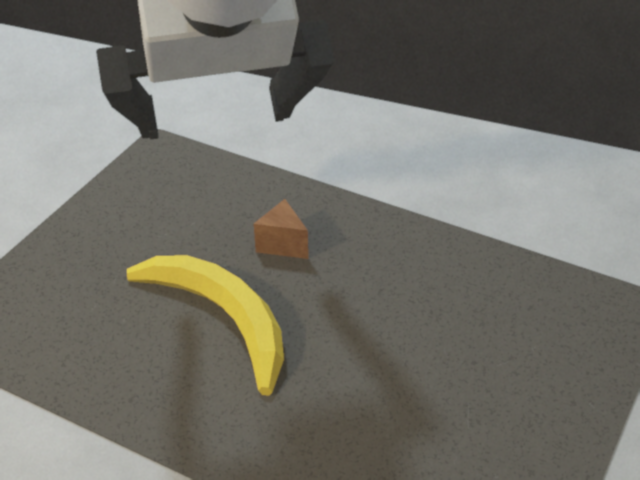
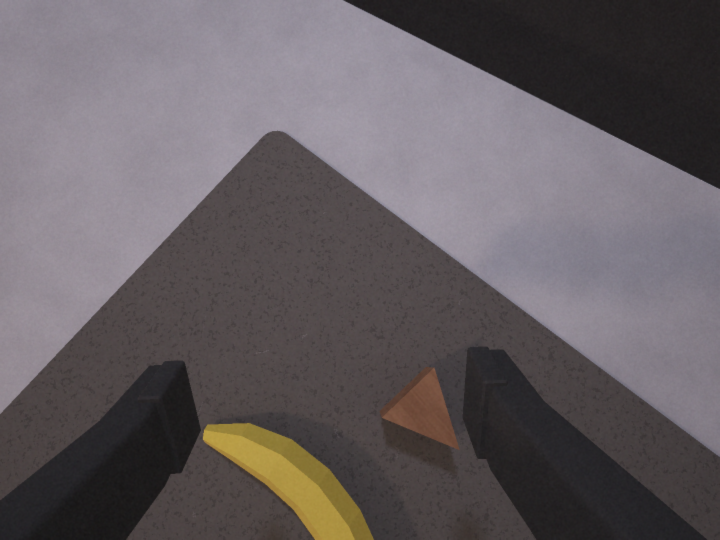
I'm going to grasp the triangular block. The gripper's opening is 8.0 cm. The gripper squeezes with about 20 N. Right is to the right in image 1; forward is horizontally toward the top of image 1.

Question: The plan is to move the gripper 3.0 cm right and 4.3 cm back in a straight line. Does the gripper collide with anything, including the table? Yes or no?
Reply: No
